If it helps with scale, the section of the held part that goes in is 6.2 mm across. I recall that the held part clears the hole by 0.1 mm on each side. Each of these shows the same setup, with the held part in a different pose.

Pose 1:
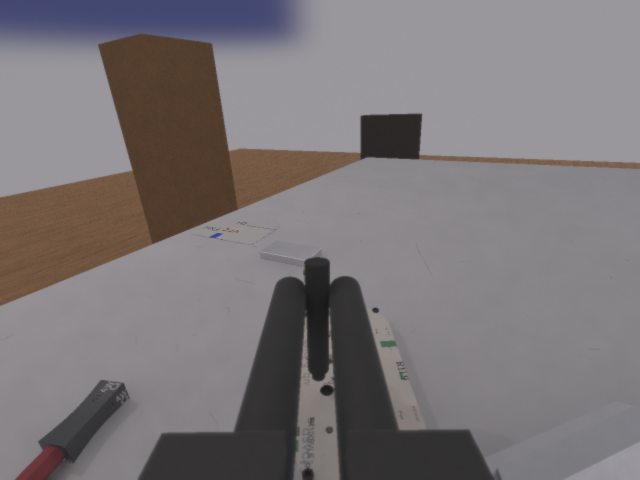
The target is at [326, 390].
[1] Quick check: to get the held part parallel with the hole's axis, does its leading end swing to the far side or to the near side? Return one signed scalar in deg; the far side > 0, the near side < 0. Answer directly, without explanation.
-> 5

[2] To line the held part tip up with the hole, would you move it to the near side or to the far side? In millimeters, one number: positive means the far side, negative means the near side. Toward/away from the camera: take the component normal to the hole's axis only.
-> -0.6

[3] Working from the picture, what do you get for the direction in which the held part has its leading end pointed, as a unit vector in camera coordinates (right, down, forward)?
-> [0.01, 0.95, 0.31]

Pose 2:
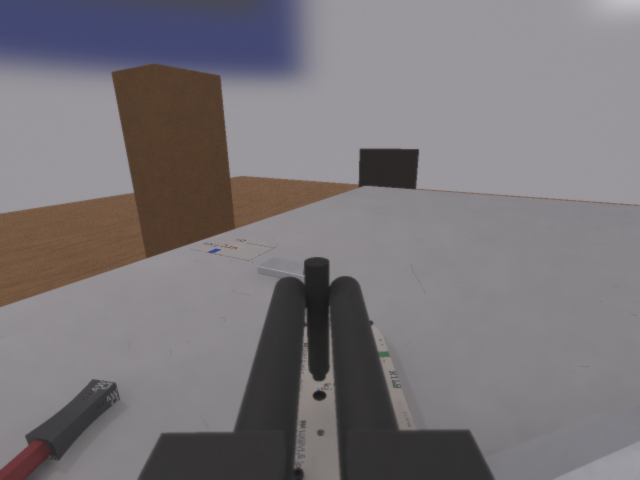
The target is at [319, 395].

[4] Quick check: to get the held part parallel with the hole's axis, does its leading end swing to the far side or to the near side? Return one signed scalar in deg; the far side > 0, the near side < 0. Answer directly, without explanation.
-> 0

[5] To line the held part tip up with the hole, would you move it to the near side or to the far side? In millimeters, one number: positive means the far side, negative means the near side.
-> 0.0

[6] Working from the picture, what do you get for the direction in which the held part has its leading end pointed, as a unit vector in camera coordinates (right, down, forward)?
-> [0.02, 0.95, 0.30]

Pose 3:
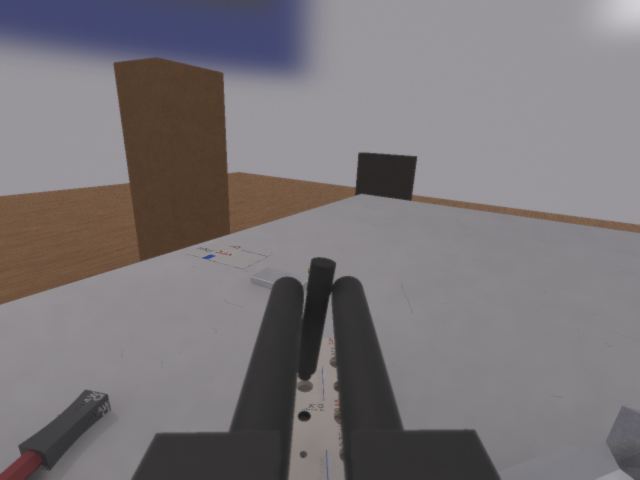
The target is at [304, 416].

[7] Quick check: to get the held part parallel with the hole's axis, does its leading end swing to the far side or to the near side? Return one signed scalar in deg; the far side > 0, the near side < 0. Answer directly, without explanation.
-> 0

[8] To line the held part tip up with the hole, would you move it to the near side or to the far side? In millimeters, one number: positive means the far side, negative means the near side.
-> 2.3

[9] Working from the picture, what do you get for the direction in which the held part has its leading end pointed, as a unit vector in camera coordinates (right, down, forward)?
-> [-0.15, 0.94, 0.30]

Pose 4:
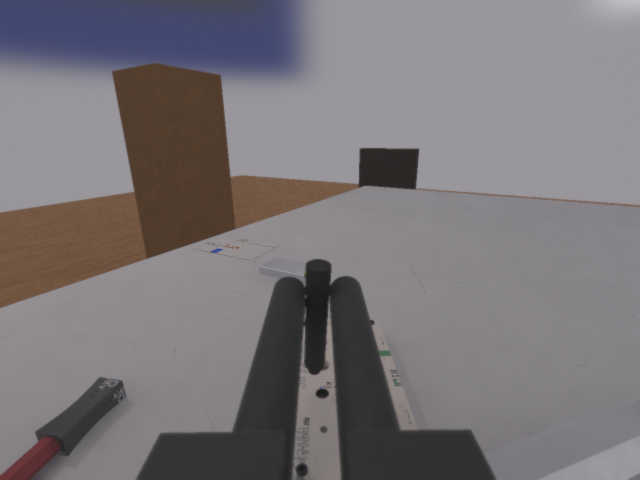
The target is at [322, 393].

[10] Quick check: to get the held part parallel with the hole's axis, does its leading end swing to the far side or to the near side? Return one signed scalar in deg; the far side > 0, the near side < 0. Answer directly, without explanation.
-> -7

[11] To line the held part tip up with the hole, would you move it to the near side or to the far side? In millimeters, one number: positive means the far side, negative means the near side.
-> -2.1

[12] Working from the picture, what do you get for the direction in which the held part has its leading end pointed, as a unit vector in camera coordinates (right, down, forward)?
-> [-0.04, 0.91, 0.42]

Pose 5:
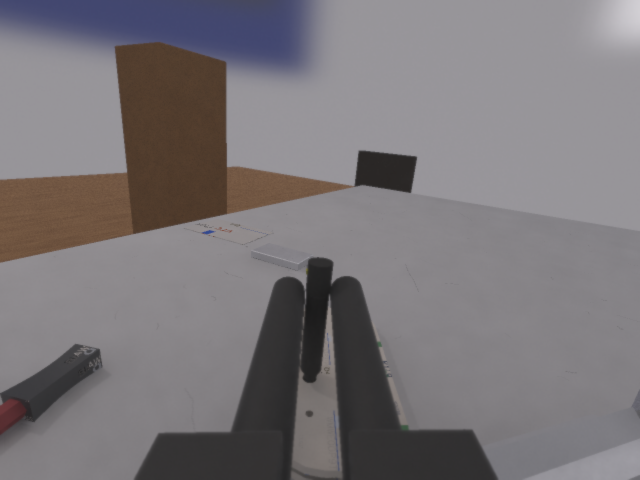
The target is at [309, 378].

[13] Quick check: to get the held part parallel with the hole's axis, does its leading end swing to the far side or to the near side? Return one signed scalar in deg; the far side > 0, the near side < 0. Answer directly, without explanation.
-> 0

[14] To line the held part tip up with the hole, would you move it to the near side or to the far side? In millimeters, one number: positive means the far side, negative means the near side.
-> -0.1

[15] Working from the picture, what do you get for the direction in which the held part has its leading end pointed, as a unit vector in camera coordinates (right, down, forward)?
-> [-0.09, 0.95, 0.31]

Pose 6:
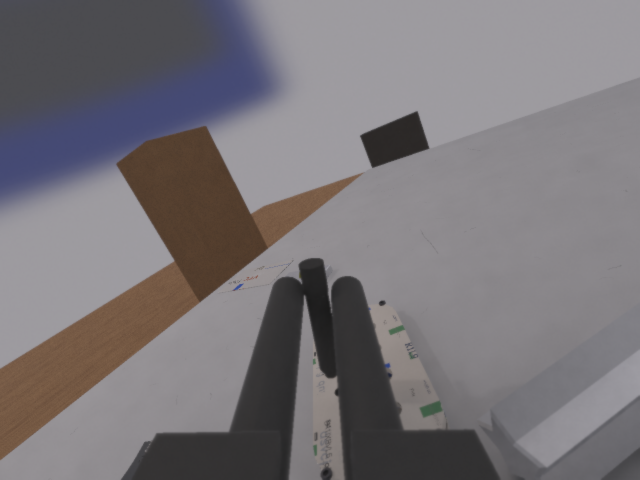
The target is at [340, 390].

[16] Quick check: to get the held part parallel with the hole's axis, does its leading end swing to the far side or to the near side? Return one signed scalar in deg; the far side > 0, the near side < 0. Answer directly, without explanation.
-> -7

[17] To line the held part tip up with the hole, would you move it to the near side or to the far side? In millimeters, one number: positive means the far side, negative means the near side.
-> -1.1

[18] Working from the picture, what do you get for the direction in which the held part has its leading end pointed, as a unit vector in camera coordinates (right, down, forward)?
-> [0.16, 0.93, 0.34]

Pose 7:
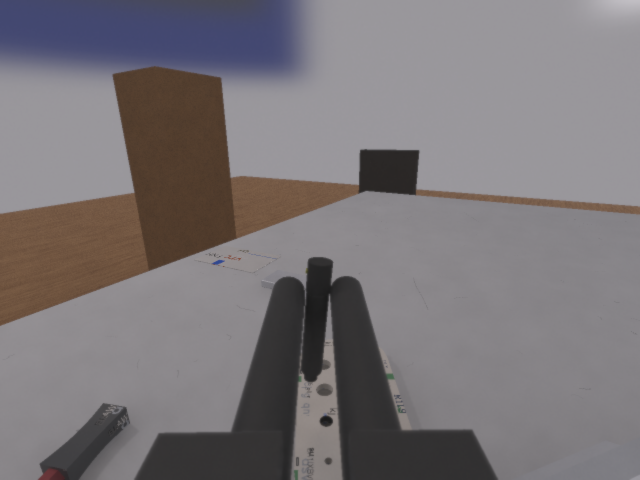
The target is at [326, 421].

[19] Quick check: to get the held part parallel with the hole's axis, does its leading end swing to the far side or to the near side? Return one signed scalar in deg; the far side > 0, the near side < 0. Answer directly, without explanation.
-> 1

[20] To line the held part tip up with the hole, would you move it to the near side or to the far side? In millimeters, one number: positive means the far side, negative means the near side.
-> -0.6

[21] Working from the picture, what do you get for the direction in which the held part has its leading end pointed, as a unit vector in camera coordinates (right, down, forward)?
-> [-0.08, 0.96, 0.28]

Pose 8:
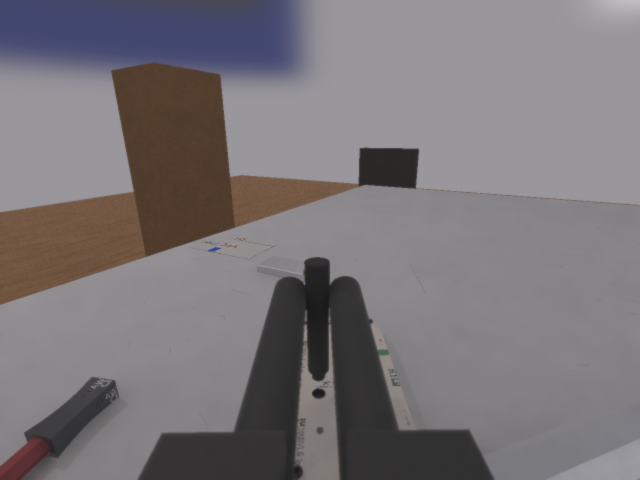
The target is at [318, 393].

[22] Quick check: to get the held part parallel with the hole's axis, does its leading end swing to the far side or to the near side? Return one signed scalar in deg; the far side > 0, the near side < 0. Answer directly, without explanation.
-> 0

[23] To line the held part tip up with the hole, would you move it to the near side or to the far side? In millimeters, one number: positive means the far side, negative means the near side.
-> 0.0

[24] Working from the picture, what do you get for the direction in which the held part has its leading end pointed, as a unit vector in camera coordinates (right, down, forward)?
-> [0.01, 0.95, 0.31]
